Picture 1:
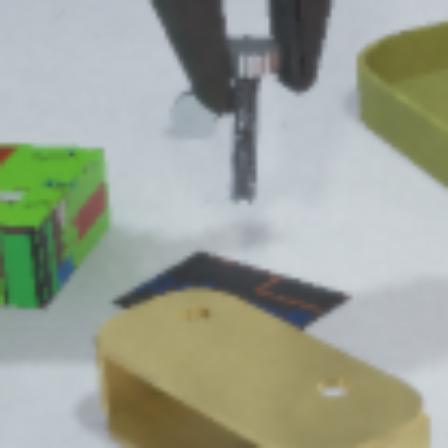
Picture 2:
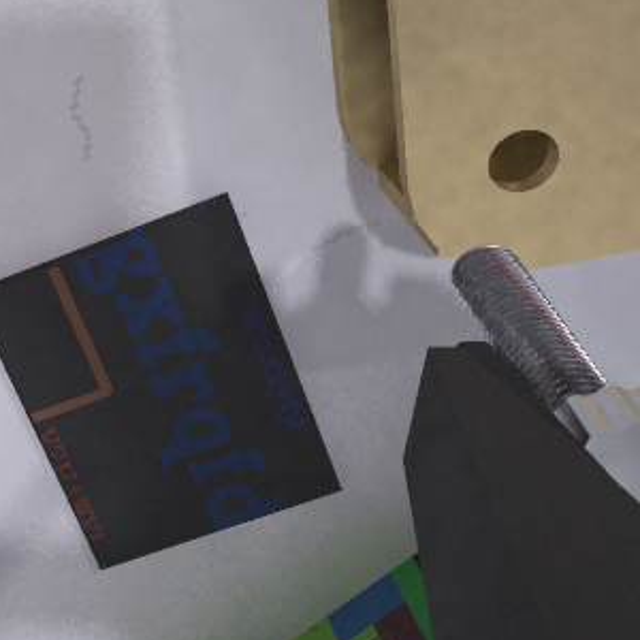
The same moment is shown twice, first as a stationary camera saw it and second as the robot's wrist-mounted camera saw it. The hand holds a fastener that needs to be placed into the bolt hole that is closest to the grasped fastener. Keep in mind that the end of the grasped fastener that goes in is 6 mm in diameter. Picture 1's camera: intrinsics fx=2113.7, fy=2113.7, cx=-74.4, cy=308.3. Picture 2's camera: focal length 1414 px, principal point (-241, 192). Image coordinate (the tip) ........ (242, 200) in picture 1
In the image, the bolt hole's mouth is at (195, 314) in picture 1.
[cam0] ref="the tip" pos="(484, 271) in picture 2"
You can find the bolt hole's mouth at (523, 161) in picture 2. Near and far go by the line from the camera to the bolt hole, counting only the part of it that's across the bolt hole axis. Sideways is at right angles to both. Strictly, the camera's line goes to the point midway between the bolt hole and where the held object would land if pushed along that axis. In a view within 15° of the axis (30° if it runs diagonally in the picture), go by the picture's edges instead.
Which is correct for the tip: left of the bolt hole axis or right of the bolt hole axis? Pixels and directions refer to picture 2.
Left
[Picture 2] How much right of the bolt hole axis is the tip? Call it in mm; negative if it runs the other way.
-9.7
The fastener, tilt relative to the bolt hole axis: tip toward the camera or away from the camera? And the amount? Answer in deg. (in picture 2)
Away, 5°
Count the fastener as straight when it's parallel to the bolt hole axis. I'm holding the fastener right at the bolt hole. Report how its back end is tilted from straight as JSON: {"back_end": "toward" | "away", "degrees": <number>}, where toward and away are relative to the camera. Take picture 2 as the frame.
{"back_end": "toward", "degrees": 5}
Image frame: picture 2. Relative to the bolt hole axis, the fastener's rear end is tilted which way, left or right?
Left
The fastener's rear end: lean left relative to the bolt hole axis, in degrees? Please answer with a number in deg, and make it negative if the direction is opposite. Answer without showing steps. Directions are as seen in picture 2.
4
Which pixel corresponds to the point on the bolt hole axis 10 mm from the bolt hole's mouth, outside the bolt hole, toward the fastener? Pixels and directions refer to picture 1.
(191, 274)
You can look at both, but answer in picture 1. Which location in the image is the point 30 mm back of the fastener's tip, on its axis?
(247, 71)
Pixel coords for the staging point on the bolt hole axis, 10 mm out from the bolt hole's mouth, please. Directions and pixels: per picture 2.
(567, 200)
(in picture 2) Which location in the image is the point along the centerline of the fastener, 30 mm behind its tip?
(610, 462)
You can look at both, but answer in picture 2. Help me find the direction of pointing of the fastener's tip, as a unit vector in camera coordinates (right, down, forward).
[0.16, -0.40, 0.90]
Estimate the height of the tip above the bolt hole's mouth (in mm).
24.5 mm
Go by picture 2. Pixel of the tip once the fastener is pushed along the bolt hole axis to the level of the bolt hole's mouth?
(390, 165)
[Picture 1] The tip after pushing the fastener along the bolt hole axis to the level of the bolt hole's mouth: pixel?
(248, 298)
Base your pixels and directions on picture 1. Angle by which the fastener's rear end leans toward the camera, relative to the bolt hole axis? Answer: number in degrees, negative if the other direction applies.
-2
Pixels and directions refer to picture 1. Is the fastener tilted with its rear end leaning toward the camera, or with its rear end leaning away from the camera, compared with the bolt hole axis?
Away
